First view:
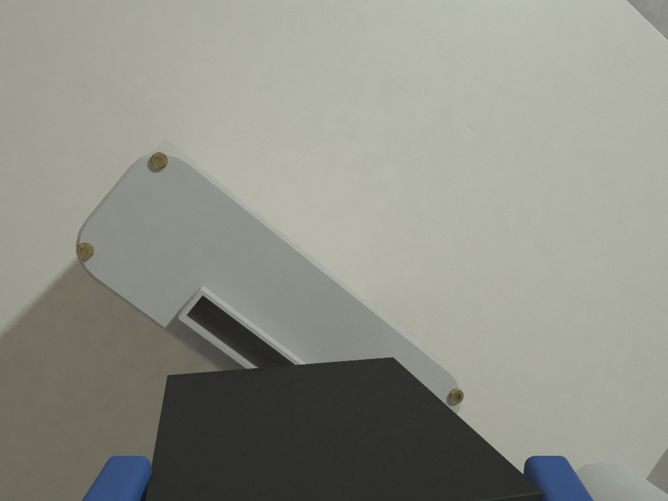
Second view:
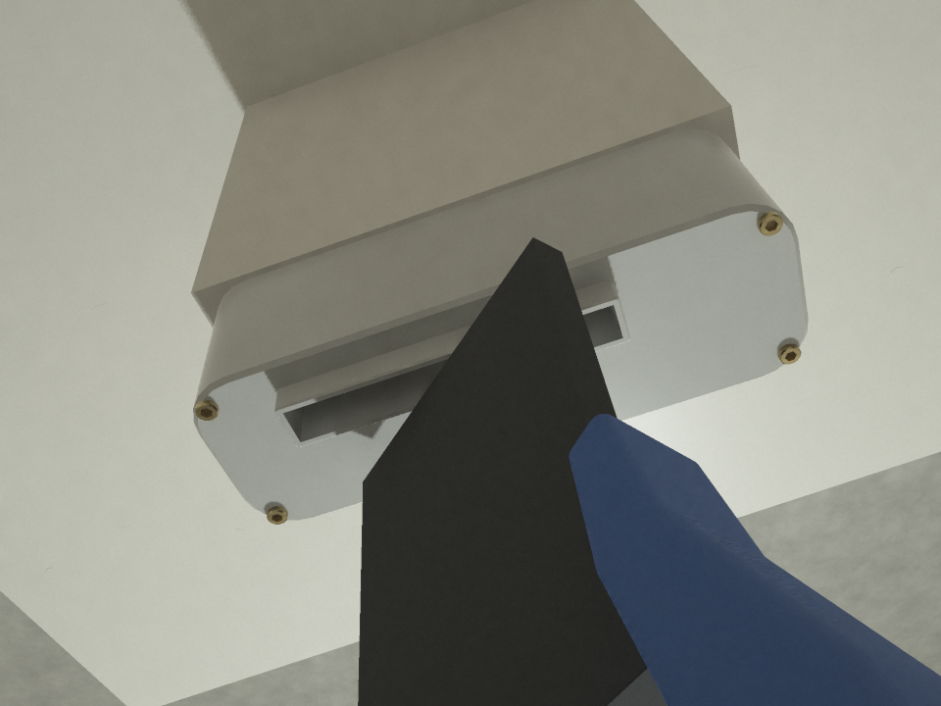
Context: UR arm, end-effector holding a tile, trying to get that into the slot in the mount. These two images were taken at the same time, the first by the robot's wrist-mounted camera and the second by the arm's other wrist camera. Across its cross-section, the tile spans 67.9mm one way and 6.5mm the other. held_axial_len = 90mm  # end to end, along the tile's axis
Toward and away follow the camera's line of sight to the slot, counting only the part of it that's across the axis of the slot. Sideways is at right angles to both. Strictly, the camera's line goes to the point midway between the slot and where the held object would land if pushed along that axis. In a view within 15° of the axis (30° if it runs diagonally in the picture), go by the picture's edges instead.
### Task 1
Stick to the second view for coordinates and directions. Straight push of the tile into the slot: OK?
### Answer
Not yet. Turn the tile 41° clockwise, as seen from its tail end. Then guide it straight in.
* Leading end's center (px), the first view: (284, 376)
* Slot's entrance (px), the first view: (286, 376)
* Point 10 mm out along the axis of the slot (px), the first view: (290, 385)
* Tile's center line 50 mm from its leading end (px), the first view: (312, 441)
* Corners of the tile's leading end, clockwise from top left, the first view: (167, 374), (392, 356), (393, 377), (168, 396)
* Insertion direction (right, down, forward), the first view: [-0.20, -0.09, 0.98]
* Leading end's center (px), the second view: (454, 375)
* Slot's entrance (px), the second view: (451, 375)
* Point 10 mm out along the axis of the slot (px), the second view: (455, 407)
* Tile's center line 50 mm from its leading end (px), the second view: (475, 568)
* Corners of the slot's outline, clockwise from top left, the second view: (282, 413), (613, 304), (623, 338), (300, 442)
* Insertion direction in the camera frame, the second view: [-0.10, -0.58, 0.81]
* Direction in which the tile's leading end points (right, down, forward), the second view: [-0.09, -0.58, 0.81]
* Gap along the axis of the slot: 0.5 mm
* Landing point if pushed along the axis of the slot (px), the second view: (454, 373)
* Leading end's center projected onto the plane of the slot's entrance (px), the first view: (284, 375)
